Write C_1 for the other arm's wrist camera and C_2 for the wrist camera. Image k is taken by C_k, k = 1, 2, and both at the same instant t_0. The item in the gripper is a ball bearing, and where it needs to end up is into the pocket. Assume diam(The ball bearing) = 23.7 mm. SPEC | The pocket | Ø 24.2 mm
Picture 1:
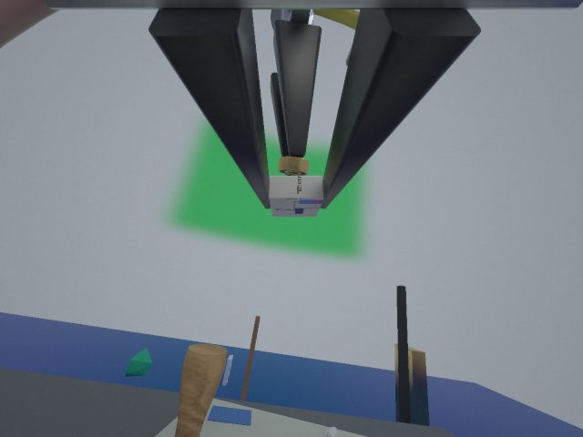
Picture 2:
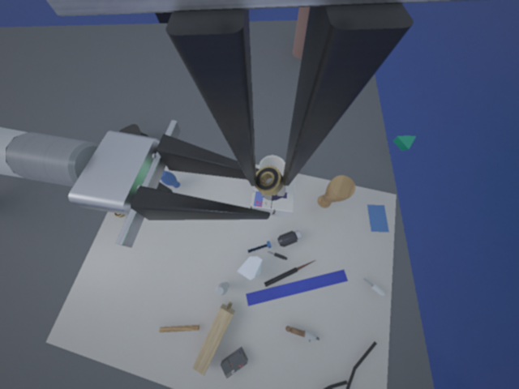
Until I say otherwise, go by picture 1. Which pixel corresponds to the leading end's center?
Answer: [292, 172]

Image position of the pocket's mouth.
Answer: [292, 186]

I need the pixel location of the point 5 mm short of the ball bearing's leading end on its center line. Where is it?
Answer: [293, 166]

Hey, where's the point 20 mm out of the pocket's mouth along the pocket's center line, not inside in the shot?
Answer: [292, 164]

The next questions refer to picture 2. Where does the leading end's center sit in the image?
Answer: [270, 182]

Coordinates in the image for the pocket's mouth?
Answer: [272, 188]

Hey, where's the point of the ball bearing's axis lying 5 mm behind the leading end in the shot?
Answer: [268, 180]

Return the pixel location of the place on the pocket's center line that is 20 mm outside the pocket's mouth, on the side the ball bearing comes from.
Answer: [273, 177]

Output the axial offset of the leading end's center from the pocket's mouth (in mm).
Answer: 11.0

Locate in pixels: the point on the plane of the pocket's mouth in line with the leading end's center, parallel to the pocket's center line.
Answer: [270, 188]

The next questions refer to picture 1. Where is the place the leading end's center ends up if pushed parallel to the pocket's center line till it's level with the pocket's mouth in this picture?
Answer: [292, 185]

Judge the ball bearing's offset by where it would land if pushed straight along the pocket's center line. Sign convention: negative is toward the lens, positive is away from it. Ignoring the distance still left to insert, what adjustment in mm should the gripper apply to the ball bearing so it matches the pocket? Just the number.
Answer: 2.2

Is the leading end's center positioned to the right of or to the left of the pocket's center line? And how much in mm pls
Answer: 0.4 mm right

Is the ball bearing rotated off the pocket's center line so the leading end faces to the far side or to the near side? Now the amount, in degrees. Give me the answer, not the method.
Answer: 21 deg to the far side

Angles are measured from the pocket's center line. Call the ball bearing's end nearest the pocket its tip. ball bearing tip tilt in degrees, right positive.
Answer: -8

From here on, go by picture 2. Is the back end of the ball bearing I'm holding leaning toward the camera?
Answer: Yes.

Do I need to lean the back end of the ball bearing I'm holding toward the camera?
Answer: No.
